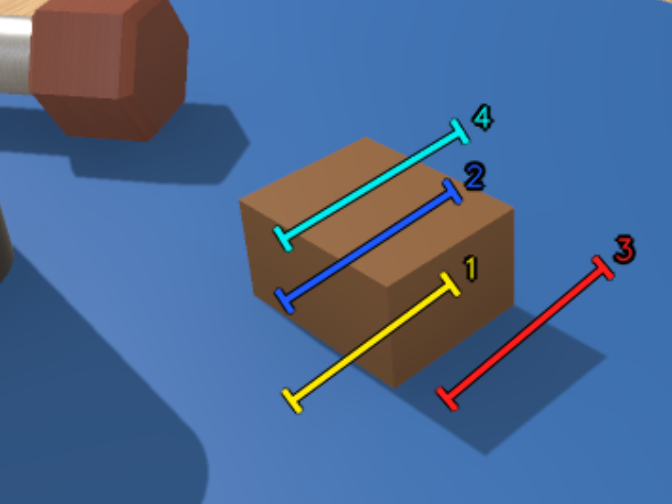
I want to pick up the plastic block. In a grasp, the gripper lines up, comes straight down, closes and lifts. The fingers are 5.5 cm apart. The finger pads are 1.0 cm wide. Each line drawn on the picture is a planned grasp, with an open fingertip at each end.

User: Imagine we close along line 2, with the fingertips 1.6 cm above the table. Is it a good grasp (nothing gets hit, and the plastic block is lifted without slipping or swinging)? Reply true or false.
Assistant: true
